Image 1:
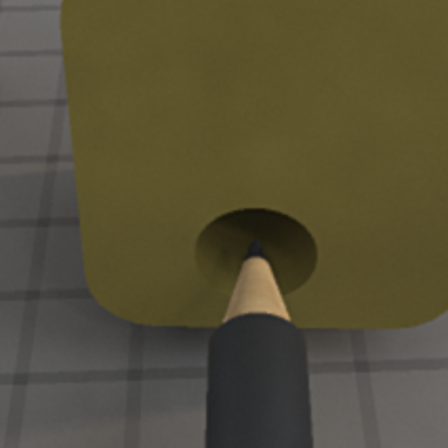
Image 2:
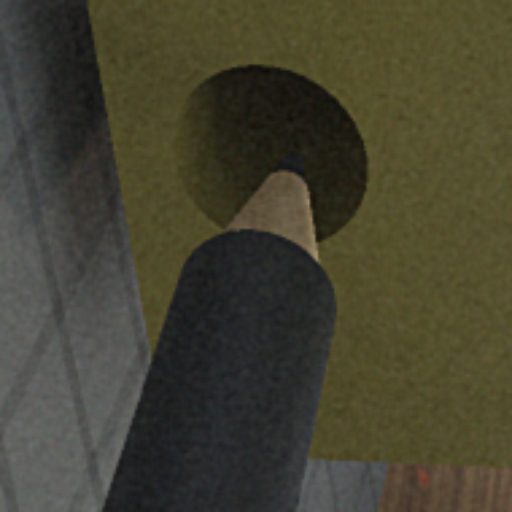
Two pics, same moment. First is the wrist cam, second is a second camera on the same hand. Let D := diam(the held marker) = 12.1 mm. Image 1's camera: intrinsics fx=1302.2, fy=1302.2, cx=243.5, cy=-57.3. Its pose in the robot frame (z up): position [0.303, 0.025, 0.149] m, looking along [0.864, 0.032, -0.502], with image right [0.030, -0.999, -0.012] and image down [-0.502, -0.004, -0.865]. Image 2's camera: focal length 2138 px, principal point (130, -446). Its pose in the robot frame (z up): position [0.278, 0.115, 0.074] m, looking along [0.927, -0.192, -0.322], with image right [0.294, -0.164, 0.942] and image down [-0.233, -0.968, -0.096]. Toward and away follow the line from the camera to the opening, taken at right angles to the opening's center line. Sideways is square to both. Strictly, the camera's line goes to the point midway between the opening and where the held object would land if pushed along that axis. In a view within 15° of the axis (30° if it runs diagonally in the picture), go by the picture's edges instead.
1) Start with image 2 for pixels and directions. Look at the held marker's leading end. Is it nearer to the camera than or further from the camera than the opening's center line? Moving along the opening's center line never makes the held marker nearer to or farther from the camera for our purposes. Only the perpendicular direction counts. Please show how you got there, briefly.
Image 2: leading end at (294, 157), opening at (269, 157)
Image 1: leading end at (255, 243), opening at (255, 255)
Let g be the gap along the axis, d the offset away from image 2's camera, and s the offset to the right in image 2
s ≈ 1.9 mm
In image 2 it looks -0.9 mm out along the axis: 0.53 g + 0.85 d - 0.01 s = -0.9
In image 1 it looks -0.1 mm across the axis (right is positive): 0.88 d + 0.48 s = -0.1
Solving: g = 0.2 mm, d = -1.2 mm
Answer: nearer
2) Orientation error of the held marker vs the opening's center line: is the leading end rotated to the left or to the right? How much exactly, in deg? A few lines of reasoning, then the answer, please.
Leading end at (294, 157)
30 mm back along its center line: (235, 380)
If it were straight, that would be at (200, 366)
The difference has a component of 37.3 px to the right
At about 14.39 px/mm, that's 37.3 / 14.39 = 2.6 mm
Its back end leans asin(2.6 / 30) = 5° that way, so its leading end points to the left
Answer: left, 5 deg
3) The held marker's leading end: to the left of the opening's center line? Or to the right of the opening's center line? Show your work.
Leading end at (294, 157), opening at (269, 157)
Gap along the axis ≈ 0.2 mm
Pushed straight in, it lands at (295, 156)
Its miss has a component of 23.3 px to the right
Scale that way ≈ 12.06 px/mm
Offset = 23.3 / 12.06 = 1.9 mm
Answer: right
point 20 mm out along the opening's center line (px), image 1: (252, 369)
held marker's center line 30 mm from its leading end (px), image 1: (258, 409)
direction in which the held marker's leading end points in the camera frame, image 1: [0.00, -0.43, 0.90]
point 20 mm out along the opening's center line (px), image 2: (207, 288)
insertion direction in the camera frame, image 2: [0.29, -0.23, 0.93]
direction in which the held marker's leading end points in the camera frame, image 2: [0.21, -0.26, 0.94]
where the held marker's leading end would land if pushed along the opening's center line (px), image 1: (255, 242)
